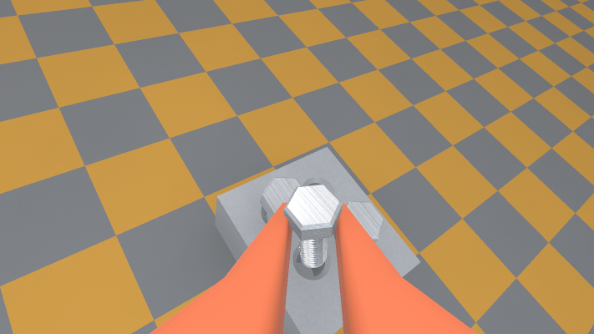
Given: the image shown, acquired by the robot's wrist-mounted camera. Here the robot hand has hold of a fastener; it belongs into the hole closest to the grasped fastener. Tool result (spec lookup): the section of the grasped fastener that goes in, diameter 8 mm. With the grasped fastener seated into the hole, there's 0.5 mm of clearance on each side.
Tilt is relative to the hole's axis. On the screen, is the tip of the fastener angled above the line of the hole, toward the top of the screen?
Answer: No
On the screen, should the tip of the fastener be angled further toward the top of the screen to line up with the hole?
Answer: Yes
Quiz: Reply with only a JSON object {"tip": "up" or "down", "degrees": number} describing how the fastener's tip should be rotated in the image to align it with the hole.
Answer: {"tip": "up", "degrees": 5}
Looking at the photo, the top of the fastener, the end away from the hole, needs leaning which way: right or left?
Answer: right
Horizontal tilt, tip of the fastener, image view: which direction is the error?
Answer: Right
